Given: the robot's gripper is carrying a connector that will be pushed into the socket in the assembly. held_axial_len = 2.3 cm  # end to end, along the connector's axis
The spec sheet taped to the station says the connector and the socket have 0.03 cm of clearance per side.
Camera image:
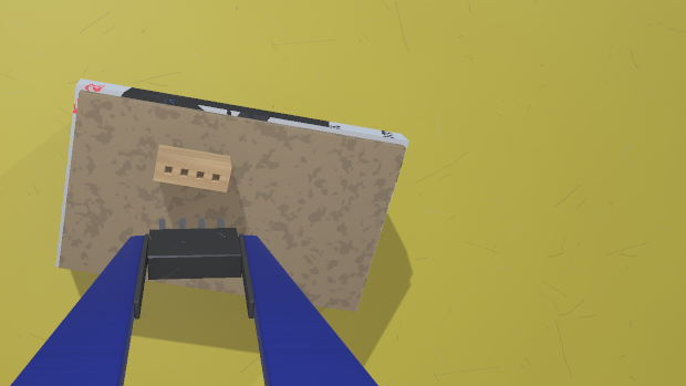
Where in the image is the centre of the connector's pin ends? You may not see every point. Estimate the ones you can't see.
[191, 221]

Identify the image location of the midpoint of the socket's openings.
[192, 174]

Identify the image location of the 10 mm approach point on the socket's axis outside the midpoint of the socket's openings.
[192, 186]

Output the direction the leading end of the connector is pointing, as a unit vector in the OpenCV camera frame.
[-0.05, -0.34, 0.94]

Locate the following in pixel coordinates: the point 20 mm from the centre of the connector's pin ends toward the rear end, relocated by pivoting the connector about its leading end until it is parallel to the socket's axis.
[191, 259]

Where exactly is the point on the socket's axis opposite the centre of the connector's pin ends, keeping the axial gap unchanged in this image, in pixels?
[192, 220]

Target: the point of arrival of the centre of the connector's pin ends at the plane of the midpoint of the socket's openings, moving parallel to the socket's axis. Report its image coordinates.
[191, 174]

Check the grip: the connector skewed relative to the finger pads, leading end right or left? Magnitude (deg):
Left, 2°

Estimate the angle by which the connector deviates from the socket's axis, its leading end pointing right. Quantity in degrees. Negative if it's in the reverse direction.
-2

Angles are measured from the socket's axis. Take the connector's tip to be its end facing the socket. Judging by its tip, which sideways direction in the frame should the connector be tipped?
Right

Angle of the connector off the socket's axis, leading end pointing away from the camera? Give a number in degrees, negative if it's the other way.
0

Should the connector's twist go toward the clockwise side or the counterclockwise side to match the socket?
clockwise

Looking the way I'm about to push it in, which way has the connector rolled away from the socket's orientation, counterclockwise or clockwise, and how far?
Counterclockwise, 10°.

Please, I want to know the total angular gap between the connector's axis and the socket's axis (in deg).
2°
